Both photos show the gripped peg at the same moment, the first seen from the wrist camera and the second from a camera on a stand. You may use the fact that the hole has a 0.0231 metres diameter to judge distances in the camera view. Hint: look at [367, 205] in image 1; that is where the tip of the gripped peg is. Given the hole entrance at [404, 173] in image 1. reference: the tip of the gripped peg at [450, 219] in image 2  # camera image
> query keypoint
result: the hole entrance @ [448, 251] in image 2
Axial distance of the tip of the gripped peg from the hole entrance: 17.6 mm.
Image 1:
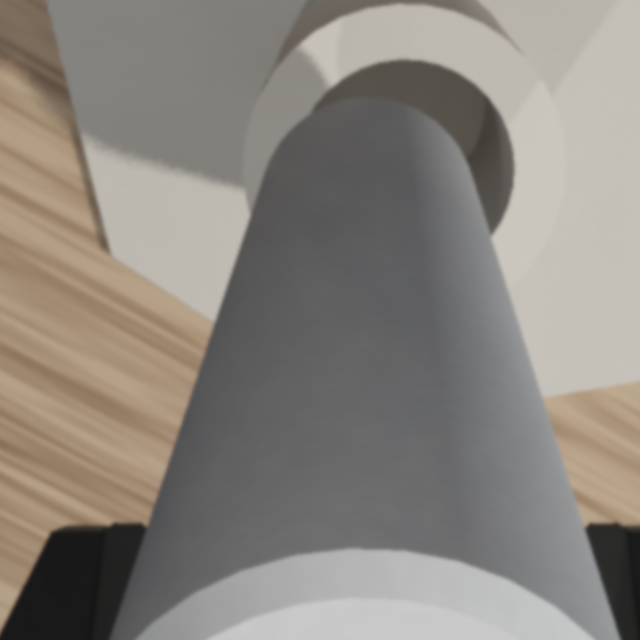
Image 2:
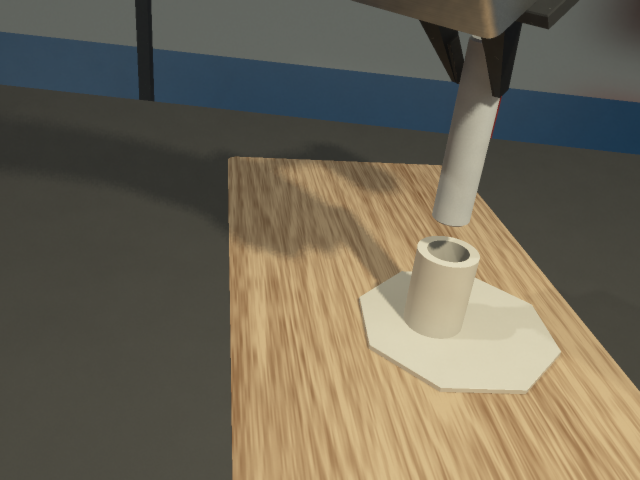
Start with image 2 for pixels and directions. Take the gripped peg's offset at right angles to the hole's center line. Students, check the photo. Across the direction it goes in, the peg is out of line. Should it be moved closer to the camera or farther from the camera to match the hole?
Closer
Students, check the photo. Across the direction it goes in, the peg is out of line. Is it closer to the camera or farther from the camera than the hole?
Farther
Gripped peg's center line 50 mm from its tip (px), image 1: [366, 389]
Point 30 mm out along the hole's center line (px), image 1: [412, 244]
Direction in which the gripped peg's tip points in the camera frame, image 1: [0.00, -0.39, 0.92]
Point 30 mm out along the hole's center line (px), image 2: [460, 200]
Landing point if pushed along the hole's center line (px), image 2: [443, 247]
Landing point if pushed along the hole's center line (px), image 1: [367, 167]
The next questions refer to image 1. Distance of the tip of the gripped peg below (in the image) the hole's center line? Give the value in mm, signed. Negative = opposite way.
-0.6
